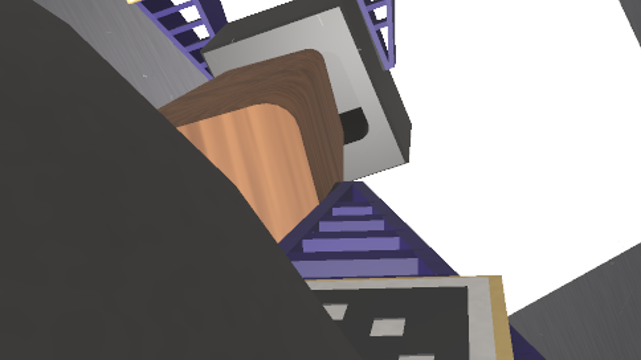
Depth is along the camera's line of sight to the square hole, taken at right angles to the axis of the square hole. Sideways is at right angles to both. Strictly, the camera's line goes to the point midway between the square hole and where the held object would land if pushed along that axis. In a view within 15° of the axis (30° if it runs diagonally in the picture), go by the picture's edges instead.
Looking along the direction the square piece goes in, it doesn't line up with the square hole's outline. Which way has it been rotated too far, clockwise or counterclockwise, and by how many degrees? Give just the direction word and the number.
clockwise 6
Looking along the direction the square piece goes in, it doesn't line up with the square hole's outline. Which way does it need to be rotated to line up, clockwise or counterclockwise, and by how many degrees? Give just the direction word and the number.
counterclockwise 6
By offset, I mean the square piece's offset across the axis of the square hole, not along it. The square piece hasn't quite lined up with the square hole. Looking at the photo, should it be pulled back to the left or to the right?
It should be pulled back to the right.
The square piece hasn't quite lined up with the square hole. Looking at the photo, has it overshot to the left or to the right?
It has overshot to the left.
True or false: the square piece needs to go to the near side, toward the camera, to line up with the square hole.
False
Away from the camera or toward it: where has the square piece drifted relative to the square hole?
Toward it
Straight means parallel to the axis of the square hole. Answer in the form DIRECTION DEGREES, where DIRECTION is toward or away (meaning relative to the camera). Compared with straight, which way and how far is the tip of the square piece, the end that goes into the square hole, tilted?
away 19
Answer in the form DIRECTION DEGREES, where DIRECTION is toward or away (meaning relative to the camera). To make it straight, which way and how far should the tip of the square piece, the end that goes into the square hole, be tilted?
toward 19
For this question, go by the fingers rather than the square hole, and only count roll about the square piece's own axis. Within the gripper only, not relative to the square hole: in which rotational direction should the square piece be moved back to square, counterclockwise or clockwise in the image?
Clockwise
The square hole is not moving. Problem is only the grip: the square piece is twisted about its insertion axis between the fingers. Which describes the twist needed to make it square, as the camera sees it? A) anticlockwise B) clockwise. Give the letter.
B
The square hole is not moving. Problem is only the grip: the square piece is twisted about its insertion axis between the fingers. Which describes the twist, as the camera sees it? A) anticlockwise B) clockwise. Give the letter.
A
